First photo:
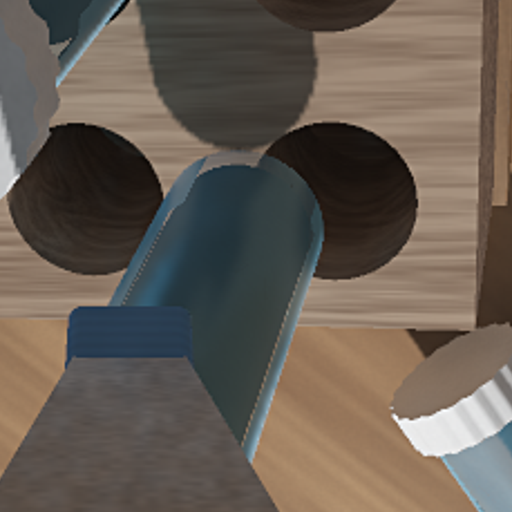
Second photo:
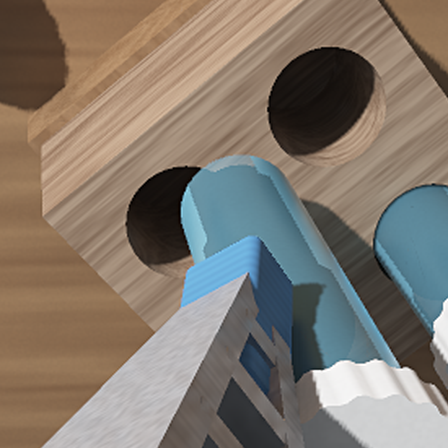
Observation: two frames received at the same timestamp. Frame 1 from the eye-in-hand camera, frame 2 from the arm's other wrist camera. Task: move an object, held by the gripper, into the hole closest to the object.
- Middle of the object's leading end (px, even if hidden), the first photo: [243, 224]
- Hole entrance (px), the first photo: [332, 203]
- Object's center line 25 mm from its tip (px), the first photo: [202, 320]
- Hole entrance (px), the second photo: [185, 223]
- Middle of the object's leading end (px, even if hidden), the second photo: [238, 209]
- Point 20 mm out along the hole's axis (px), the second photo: [199, 266]
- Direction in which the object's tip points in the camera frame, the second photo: [-0.20, -0.45, 0.87]
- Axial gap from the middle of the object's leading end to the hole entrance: 8.5 mm
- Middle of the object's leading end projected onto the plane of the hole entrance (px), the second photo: [231, 193]
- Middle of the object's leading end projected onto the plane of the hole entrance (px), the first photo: [255, 195]
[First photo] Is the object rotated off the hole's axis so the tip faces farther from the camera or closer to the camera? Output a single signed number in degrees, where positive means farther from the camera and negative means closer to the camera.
0
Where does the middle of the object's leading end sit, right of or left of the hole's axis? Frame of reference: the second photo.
Right
